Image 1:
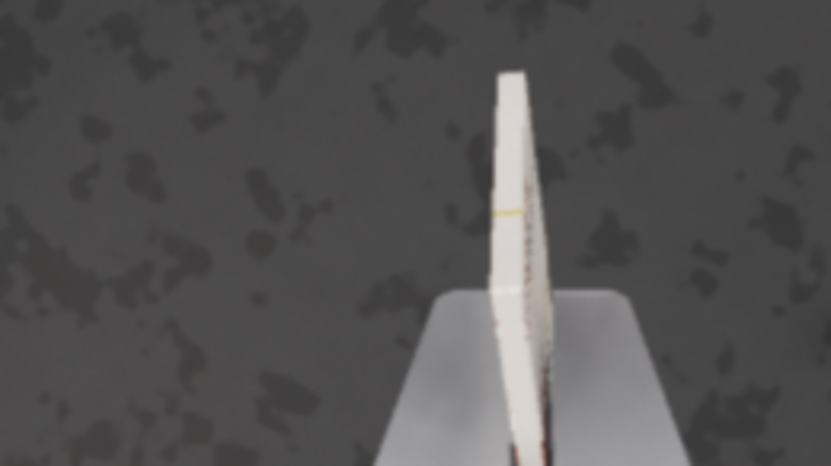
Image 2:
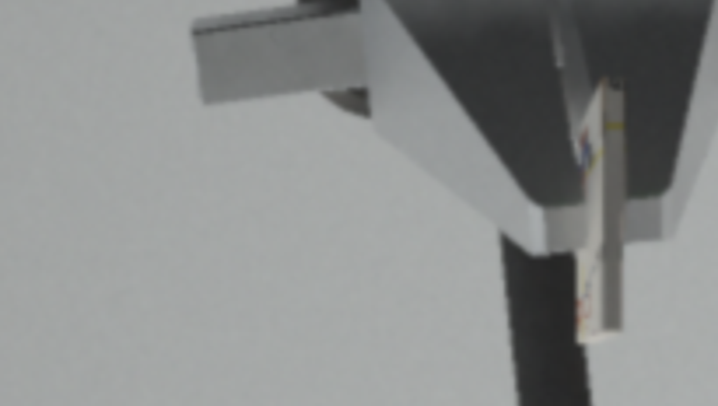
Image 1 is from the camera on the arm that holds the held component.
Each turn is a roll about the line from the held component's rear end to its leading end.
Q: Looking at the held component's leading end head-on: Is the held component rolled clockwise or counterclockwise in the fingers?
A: Clockwise
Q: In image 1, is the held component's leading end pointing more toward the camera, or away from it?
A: Away
